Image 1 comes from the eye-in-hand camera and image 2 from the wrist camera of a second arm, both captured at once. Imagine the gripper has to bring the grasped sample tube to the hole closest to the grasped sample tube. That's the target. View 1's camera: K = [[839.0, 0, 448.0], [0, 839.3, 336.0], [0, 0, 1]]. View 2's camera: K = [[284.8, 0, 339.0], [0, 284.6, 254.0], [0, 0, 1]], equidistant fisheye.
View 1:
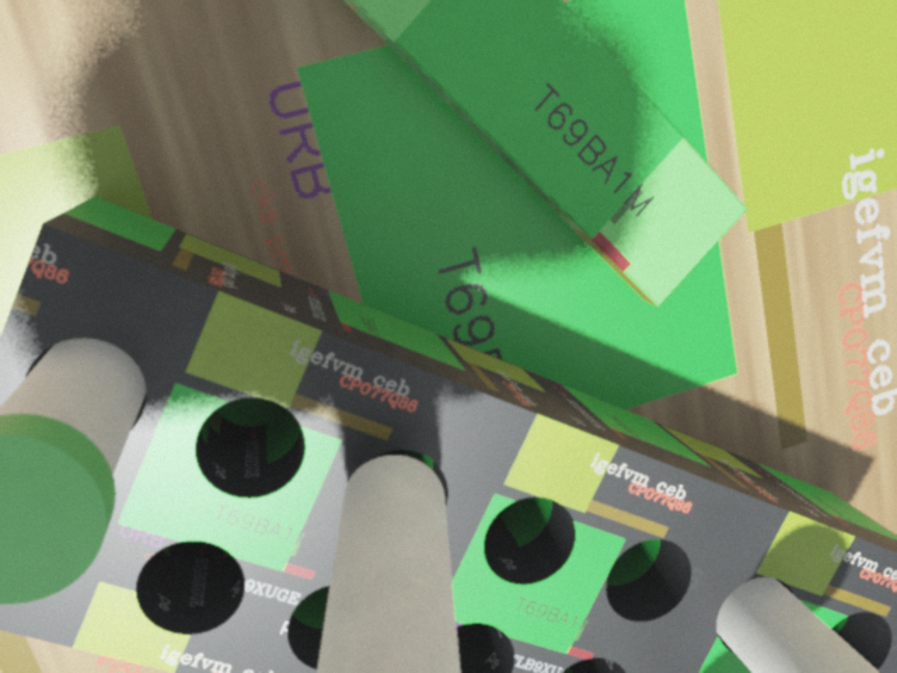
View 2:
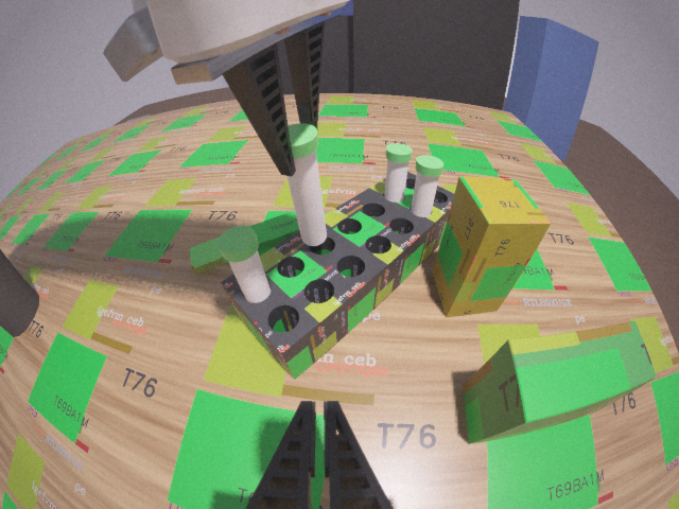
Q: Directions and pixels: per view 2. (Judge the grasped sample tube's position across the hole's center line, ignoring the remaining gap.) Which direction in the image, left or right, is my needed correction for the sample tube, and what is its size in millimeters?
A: Right, 4.5 mm

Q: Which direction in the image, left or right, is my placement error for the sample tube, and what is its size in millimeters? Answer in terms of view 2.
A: Left, 4.5 mm

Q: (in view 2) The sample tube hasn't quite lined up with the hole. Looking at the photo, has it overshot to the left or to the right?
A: It has overshot to the left.

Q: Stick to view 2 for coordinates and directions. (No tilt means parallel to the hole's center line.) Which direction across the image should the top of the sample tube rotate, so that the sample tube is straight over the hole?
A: Right

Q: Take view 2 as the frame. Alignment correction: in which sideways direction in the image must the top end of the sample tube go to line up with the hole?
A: Right

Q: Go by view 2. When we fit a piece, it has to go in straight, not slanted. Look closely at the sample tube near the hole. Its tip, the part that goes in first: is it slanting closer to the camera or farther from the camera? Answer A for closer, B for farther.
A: B

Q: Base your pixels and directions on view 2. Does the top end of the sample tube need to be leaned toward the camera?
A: No
